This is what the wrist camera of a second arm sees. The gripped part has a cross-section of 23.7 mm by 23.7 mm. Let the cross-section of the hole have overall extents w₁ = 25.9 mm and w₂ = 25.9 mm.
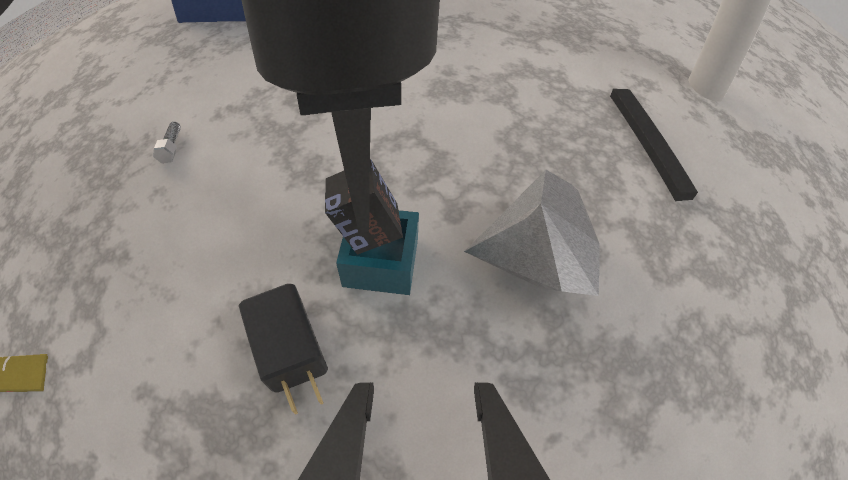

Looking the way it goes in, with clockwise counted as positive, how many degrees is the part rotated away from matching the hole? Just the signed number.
-16
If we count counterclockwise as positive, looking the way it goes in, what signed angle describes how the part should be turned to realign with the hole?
-16°
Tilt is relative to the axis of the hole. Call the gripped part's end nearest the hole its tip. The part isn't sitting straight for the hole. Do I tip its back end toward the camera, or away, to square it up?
Toward
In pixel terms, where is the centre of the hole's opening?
(379, 236)
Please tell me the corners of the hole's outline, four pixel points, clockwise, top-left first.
(358, 213), (408, 219), (401, 261), (348, 255)
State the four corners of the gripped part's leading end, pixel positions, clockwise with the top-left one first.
(355, 220), (397, 203), (402, 237), (357, 254)
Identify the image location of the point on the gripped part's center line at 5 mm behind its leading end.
(373, 222)
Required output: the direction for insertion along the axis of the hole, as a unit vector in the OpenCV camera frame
[-0.04, 0.57, 0.82]
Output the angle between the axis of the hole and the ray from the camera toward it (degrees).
35 deg
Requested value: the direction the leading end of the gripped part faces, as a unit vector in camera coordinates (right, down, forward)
[0.35, 0.60, 0.72]
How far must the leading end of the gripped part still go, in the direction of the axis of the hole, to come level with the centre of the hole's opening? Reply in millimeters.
7.0 mm
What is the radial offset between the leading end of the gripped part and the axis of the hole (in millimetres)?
0.3 mm
